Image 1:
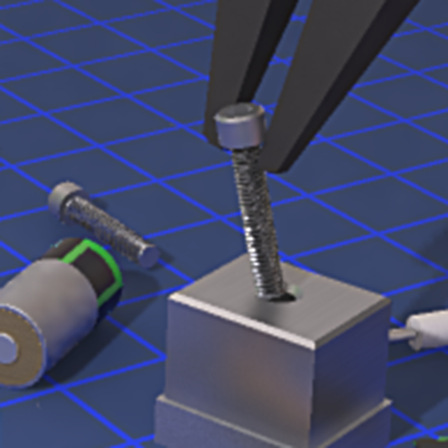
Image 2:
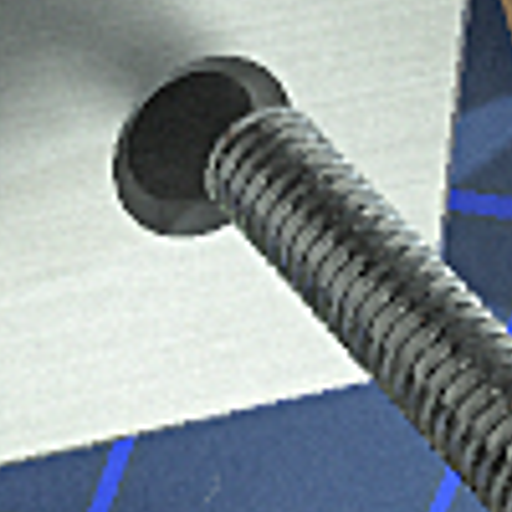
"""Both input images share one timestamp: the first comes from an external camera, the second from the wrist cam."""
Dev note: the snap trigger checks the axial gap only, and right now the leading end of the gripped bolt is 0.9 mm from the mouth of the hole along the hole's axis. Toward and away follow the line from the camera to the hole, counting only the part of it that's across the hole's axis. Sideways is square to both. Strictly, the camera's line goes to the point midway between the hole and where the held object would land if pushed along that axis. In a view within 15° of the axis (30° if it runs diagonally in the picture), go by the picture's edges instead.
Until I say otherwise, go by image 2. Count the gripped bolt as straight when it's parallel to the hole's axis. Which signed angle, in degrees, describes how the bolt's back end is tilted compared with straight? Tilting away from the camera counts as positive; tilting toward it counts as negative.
+11°
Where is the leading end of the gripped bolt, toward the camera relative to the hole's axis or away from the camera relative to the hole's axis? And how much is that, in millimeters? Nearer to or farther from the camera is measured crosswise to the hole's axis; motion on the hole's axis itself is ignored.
away, 2.7 mm
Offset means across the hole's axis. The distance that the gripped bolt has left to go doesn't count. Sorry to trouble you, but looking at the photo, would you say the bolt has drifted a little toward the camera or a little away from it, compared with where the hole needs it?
away
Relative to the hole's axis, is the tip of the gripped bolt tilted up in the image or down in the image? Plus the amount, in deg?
up, 4°
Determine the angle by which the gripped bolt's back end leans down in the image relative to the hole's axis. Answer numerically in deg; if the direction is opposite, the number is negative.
+4
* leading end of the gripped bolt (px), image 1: (270, 292)
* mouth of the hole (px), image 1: (279, 292)
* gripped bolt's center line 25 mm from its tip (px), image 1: (255, 204)
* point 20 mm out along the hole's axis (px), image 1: (283, 222)
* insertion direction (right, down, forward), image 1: [0.00, 0.91, 0.42]
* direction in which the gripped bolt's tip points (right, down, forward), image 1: [0.20, 0.91, 0.36]
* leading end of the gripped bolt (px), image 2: (255, 155)
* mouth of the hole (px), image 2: (203, 148)
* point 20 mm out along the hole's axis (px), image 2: (356, 292)
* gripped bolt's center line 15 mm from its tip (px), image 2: (384, 295)
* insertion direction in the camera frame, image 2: [-0.34, -0.52, 0.79]
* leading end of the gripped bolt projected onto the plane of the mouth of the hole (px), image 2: (249, 149)
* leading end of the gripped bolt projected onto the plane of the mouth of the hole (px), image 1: (270, 295)
